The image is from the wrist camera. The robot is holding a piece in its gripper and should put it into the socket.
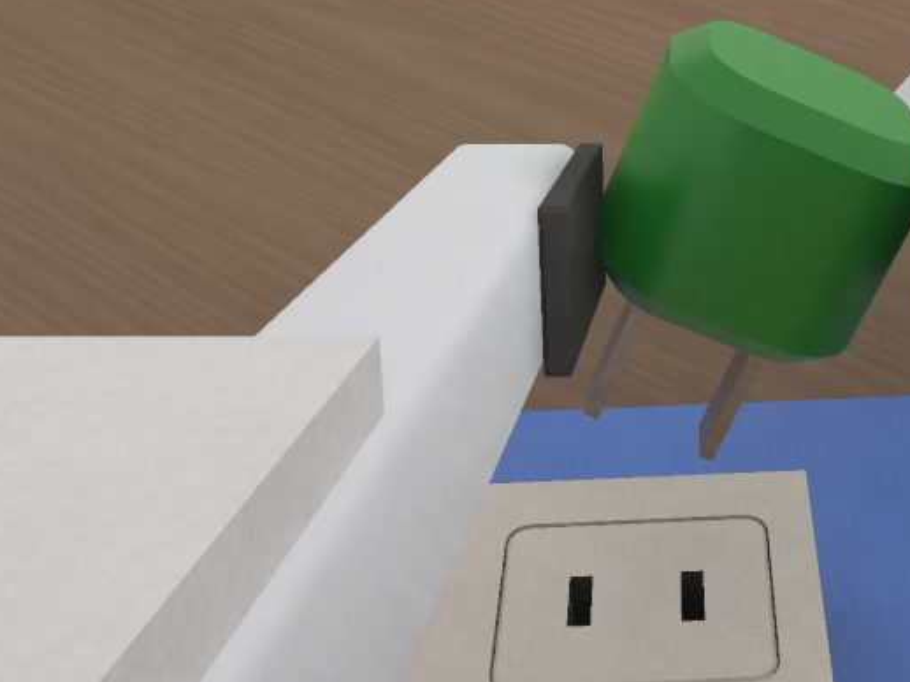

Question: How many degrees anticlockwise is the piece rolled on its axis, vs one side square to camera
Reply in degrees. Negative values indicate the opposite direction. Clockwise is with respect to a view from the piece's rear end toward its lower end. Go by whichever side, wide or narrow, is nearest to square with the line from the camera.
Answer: 11
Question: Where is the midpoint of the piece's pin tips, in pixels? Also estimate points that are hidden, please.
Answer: [648, 424]
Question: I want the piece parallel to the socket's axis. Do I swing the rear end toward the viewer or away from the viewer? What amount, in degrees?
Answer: toward, 7°
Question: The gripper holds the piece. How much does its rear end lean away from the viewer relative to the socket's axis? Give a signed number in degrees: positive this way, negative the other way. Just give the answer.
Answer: 7
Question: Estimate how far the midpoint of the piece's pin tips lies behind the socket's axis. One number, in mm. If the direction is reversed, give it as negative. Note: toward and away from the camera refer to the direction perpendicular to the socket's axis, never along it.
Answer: 0.5
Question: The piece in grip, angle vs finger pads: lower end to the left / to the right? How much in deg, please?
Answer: left, 24°
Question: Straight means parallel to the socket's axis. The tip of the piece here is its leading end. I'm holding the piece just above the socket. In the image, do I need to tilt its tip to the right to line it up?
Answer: Yes
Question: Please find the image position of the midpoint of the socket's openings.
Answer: [636, 598]
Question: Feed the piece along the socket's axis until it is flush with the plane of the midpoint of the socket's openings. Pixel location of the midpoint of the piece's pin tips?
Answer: [657, 593]
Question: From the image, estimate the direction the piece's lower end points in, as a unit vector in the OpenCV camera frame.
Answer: [-0.41, 0.84, 0.35]
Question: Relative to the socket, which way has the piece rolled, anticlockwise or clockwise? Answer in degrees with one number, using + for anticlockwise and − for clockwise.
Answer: -4
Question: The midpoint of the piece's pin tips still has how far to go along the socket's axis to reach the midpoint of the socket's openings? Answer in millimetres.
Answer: 24.9 mm
